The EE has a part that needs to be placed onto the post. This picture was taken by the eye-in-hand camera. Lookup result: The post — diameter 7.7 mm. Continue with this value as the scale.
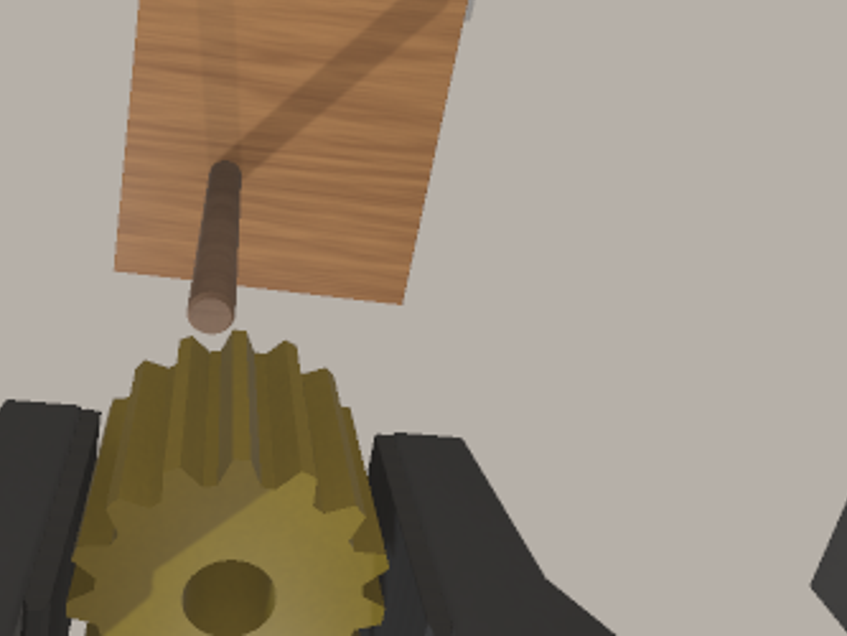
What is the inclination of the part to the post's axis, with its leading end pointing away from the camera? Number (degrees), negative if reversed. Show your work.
If it were straight, the part would be seen about 48° from end-on
It's seen about 45° from end-on
Its tail end leans 48 - 45 = 3° toward the camera, so its leading end points away from the camera
=> 3
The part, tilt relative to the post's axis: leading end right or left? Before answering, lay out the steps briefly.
Leading end at (229, 441)
10 mm back along its center line: (229, 525)
If it were straight, that would be at (226, 529)
The difference has a component of 3.2 px right
At about 9.61 px/mm, that's 3.2 / 9.61 = 0.3 mm
Its tail end leans asin(0.3 / 10) = 2° that way, so its leading end points left
=> left
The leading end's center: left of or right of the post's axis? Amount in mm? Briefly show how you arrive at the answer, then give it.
Leading end at (229, 441), post at (210, 316)
Gap along the axis ≈ 21.1 mm
Pushed straight on, it lands at (235, 318)
Its miss has a component of 24.5 px right
Scale that way ≈ 6.41 px/mm
Offset = 24.5 / 6.41 = 3.8 mm
=> right, 3.8 mm
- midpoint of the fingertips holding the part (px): (229, 492)
